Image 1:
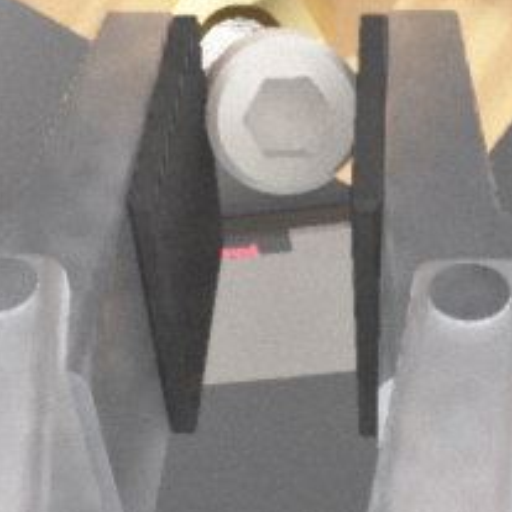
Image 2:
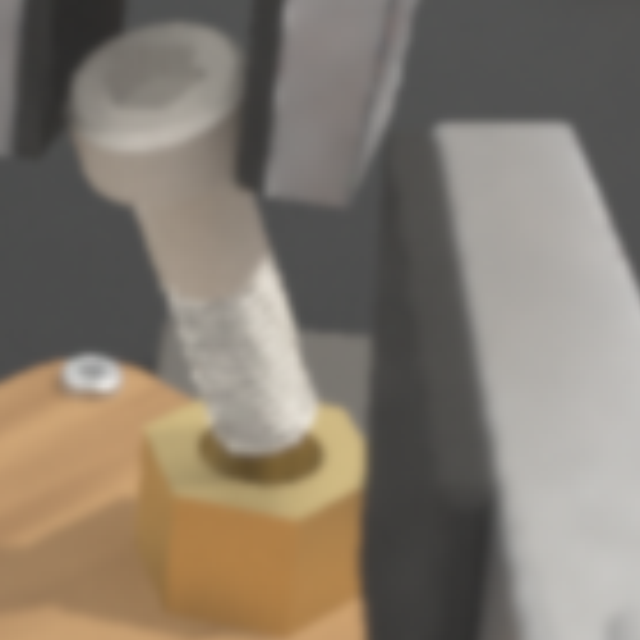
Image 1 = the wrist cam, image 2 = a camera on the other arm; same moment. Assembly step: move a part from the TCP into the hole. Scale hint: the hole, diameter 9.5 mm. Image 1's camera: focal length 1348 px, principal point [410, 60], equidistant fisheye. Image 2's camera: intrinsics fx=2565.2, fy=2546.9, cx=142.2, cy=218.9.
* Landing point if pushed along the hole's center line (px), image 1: [241, 42]
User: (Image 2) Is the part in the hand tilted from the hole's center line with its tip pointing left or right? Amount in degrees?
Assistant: Right, 16°
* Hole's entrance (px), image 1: [241, 45]
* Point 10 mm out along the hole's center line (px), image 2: [272, 334]
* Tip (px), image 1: [237, 56]
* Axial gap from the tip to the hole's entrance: 3.2 mm
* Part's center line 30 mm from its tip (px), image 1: [281, 109]
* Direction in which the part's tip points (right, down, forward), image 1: [-0.24, -0.14, 0.96]
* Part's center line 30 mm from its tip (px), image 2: [165, 115]
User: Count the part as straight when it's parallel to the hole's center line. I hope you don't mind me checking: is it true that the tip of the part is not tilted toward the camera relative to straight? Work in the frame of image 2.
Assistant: Yes
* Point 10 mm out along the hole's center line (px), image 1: [230, 91]
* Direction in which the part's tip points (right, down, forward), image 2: [0.25, 0.71, 0.65]
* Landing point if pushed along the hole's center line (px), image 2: [261, 452]
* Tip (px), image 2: [264, 416]
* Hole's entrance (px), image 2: [261, 450]
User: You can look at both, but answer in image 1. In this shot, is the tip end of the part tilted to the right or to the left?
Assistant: It's tilted to the left.
